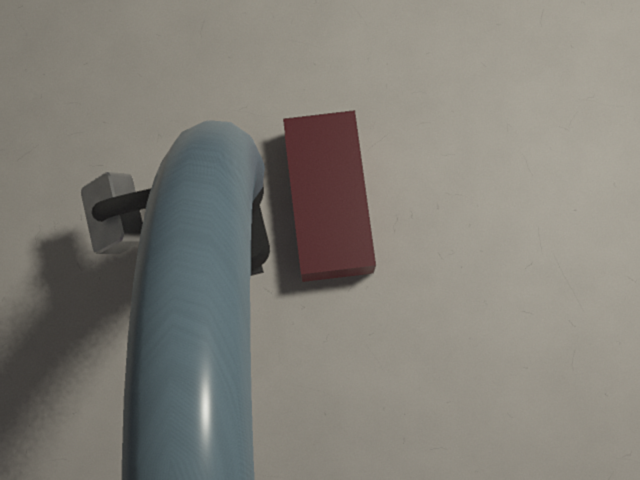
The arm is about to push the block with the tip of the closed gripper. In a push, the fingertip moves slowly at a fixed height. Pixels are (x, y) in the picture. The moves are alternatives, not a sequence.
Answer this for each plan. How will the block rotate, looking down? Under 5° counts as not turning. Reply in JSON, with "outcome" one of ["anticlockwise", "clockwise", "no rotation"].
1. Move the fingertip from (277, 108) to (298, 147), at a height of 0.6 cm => {"outcome": "no rotation"}
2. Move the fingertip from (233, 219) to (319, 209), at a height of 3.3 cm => {"outcome": "anticlockwise"}
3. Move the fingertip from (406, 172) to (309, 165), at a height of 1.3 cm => {"outcome": "anticlockwise"}
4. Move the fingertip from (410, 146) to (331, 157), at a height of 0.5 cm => {"outcome": "anticlockwise"}
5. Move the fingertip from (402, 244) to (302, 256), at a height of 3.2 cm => {"outcome": "clockwise"}
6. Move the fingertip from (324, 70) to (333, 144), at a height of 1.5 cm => {"outcome": "no rotation"}
